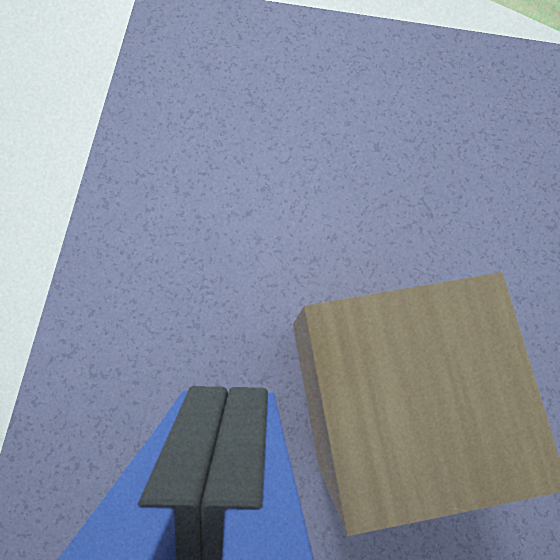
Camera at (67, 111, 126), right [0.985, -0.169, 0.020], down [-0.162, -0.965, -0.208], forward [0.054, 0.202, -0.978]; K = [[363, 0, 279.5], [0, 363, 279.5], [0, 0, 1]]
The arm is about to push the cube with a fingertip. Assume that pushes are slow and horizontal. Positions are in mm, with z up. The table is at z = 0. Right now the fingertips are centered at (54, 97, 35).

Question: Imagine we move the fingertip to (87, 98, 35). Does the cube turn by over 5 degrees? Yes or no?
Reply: No

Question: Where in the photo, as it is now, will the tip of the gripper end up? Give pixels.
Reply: (360, 398)

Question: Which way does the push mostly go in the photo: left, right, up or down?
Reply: right

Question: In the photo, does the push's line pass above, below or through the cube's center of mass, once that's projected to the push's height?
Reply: Through it

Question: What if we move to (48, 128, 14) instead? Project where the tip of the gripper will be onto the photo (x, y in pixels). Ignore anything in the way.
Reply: (200, 313)
